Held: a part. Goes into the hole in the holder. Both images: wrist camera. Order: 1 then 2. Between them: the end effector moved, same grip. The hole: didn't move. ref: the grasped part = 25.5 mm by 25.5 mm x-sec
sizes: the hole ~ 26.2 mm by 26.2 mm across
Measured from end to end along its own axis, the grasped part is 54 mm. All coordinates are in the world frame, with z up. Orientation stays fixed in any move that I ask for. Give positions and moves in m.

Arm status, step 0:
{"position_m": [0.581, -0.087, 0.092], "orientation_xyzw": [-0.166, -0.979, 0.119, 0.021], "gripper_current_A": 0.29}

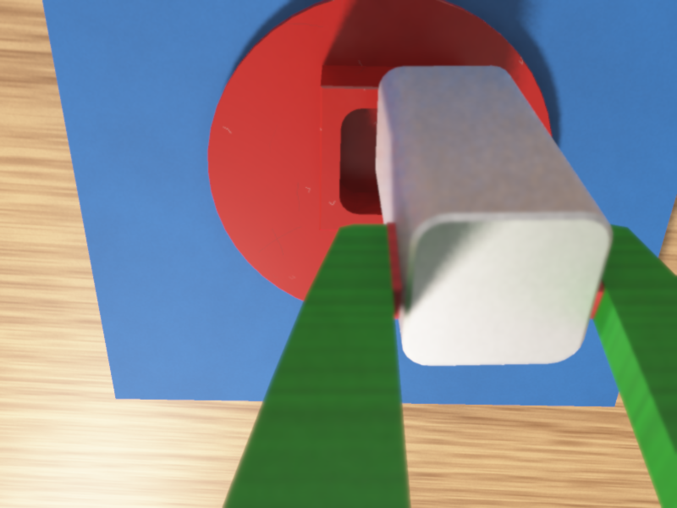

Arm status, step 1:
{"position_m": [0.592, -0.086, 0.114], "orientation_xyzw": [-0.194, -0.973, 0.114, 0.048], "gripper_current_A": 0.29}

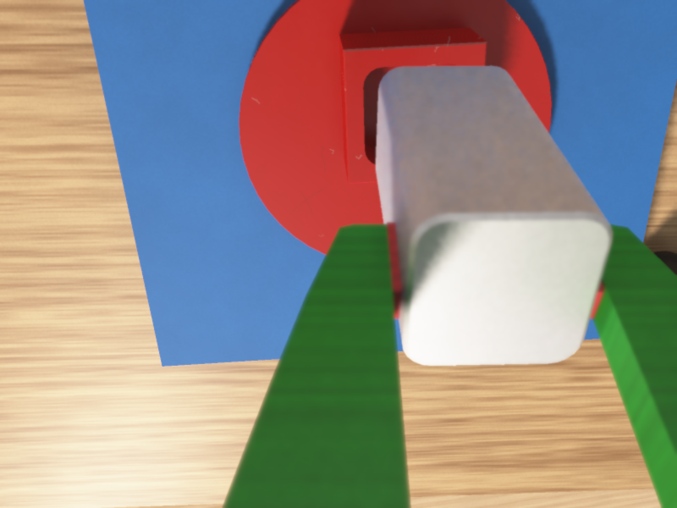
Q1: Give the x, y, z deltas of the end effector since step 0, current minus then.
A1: [0.011, 0.001, 0.022]

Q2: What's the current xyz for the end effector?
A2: [0.592, -0.086, 0.114]

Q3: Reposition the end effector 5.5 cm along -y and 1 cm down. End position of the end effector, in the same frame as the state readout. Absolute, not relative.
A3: [0.592, -0.141, 0.104]
